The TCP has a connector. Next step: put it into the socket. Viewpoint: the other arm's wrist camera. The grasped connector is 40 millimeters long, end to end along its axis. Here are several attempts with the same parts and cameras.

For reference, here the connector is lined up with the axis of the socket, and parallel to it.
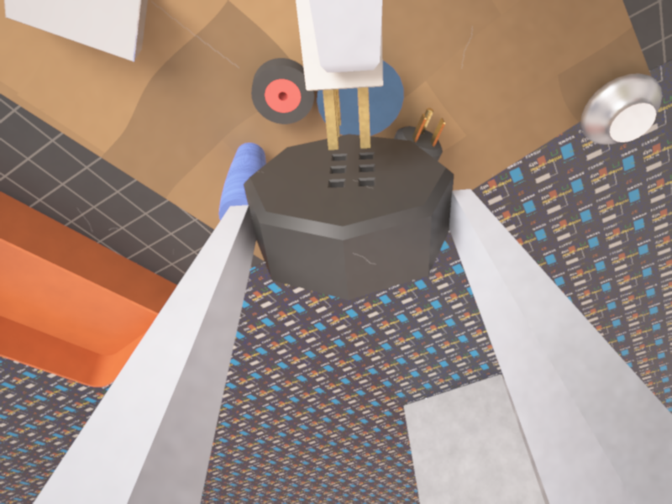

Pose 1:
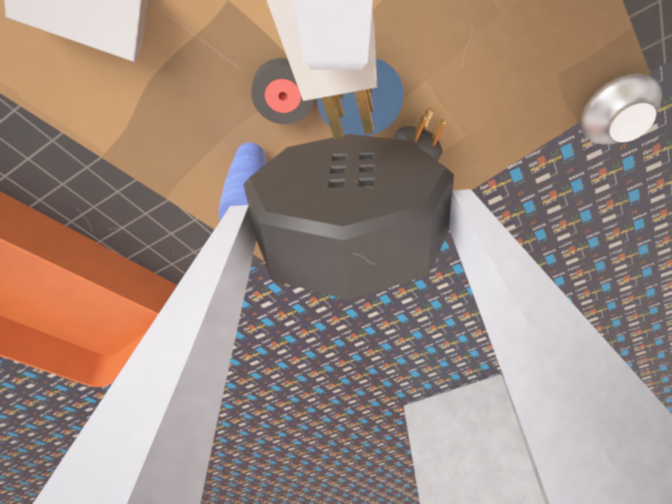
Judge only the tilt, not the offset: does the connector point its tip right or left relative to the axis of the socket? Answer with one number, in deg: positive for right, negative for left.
9
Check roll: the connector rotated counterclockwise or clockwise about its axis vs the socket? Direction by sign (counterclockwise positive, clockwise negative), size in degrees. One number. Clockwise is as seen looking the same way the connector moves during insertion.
-2
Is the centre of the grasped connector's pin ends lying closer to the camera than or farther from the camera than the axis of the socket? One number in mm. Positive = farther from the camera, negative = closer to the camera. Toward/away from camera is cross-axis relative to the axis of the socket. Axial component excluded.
5.0
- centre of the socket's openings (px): [352, 168]

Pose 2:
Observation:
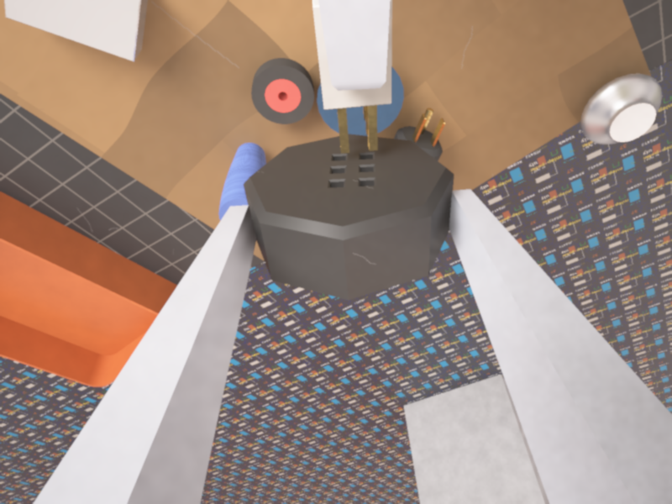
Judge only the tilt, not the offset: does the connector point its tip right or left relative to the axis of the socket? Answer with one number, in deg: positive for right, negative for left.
0
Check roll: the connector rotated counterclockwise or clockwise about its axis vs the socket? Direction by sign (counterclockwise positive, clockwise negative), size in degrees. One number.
5
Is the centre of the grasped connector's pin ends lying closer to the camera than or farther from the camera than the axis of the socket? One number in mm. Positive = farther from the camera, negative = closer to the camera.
13.9
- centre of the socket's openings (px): [352, 168]

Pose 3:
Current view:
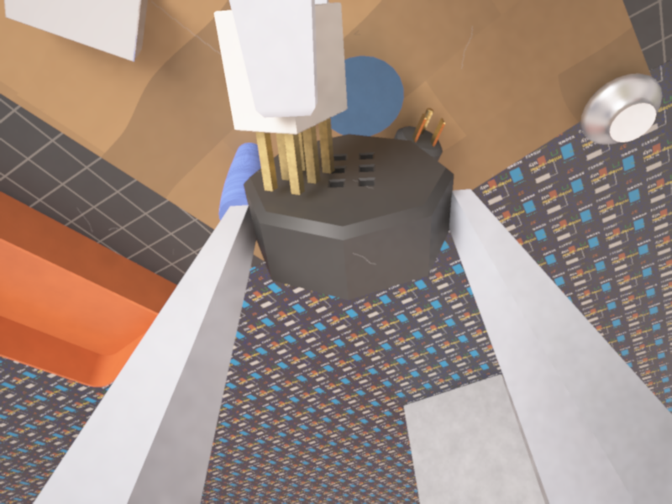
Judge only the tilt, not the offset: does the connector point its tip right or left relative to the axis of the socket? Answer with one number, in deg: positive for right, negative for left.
-1
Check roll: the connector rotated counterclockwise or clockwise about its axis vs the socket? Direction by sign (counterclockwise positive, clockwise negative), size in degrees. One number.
-24
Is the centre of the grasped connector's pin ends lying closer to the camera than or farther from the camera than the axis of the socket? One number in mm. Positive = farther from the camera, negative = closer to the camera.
-6.5
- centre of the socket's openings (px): [352, 168]

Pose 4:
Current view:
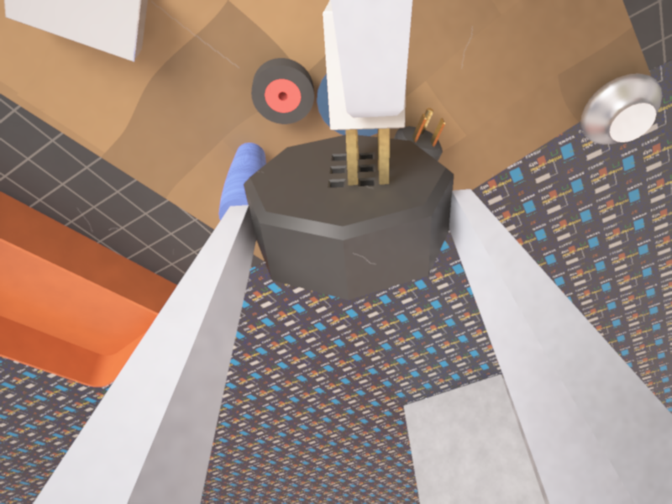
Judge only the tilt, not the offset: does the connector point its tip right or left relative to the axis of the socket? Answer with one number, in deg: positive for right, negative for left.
-1
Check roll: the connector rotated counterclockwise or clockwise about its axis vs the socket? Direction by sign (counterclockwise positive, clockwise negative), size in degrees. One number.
0
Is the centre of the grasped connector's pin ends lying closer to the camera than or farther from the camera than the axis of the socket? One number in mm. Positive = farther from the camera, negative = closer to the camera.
-2.0
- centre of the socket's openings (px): [352, 168]

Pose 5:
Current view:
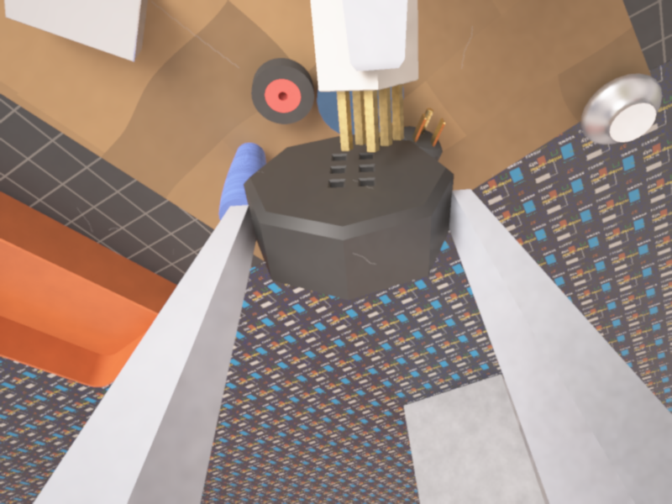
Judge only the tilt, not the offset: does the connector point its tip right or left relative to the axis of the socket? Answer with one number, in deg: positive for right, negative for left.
1
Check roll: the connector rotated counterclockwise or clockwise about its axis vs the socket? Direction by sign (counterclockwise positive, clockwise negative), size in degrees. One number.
-28
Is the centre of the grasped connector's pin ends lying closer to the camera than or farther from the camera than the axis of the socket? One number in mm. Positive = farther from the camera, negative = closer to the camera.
6.7
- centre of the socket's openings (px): [352, 168]

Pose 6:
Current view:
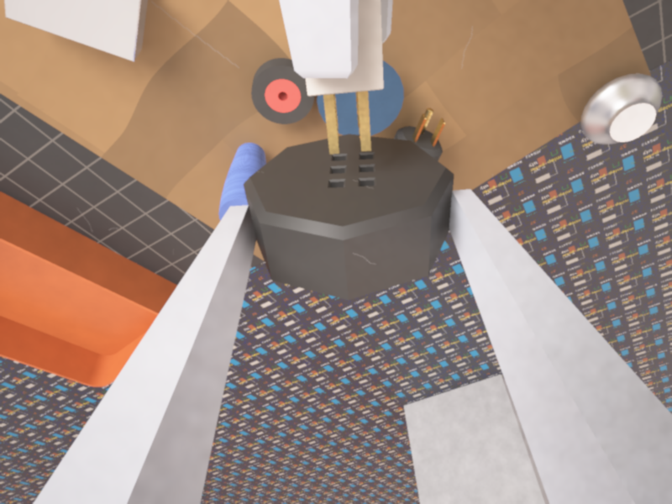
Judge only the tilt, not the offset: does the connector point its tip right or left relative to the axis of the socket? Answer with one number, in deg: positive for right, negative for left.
1
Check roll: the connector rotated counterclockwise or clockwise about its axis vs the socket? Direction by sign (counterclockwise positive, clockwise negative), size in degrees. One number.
3
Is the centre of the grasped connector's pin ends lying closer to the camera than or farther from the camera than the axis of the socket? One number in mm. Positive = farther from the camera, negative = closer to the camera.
0.2
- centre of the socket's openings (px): [352, 168]

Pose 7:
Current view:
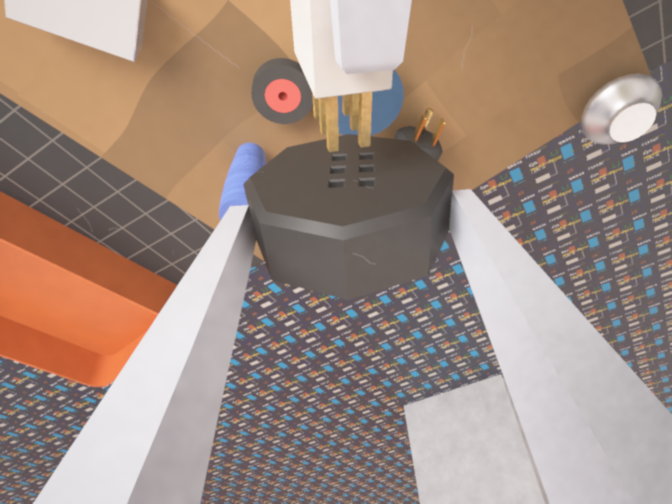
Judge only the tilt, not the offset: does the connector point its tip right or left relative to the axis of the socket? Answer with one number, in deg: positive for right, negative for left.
-3
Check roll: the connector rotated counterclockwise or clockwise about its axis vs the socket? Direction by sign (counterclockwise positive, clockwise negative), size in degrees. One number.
16
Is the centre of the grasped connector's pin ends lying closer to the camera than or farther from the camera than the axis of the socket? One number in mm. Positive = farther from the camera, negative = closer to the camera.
-1.7
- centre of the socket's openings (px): [352, 168]
